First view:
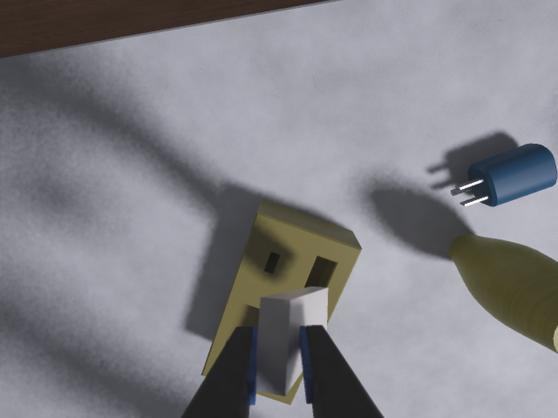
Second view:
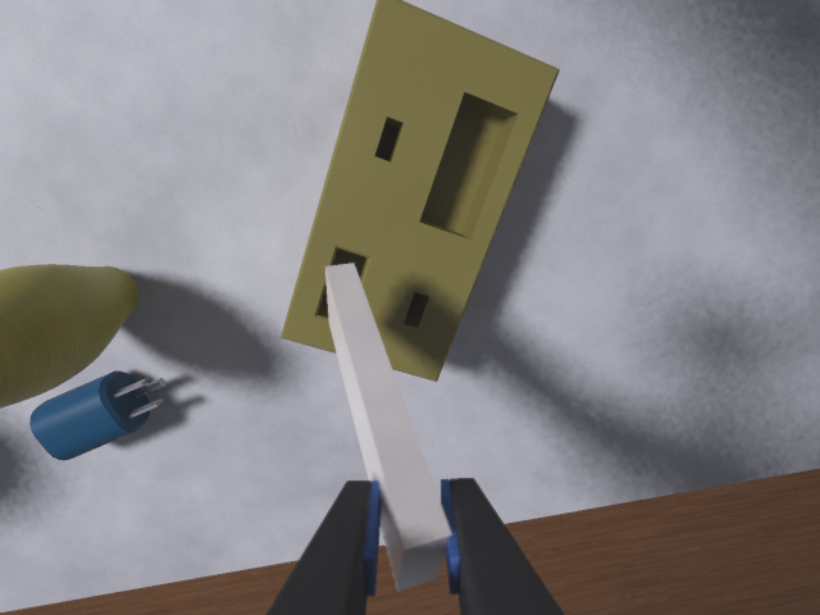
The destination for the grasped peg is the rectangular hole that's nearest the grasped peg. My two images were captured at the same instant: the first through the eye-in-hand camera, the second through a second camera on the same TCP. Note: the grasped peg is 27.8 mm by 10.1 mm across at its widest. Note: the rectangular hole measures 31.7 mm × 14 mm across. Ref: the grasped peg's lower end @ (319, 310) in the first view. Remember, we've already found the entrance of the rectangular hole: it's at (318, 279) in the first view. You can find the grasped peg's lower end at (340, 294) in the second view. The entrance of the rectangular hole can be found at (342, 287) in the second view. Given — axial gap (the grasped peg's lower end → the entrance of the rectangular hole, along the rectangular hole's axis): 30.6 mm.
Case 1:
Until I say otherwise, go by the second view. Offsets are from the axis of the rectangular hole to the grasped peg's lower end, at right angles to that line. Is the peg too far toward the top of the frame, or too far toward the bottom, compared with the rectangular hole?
Too far toward the top

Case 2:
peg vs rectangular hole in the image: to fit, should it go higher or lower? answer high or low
low

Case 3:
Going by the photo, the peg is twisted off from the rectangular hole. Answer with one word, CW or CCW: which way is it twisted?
CCW

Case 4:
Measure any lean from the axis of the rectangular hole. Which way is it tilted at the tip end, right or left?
left

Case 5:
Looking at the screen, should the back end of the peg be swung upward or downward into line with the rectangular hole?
upward

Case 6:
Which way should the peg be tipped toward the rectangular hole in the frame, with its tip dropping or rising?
dropping

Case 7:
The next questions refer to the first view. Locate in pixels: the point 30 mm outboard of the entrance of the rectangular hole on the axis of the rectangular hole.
(321, 302)

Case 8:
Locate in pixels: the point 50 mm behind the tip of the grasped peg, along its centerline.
(301, 323)

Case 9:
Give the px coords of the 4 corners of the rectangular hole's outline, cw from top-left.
(317, 256), (336, 263), (319, 301), (301, 294)

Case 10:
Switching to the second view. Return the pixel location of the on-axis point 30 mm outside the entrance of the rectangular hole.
(337, 307)

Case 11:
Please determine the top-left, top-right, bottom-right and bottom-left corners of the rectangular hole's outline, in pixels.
(337, 248), (368, 258), (347, 324), (316, 315)

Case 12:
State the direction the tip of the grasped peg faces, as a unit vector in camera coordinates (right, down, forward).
[-0.30, -0.66, 0.69]

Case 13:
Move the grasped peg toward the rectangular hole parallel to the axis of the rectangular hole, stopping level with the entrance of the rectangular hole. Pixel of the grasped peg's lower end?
(345, 276)

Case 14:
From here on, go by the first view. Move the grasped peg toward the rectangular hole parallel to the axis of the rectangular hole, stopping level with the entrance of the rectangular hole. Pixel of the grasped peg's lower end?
(316, 285)
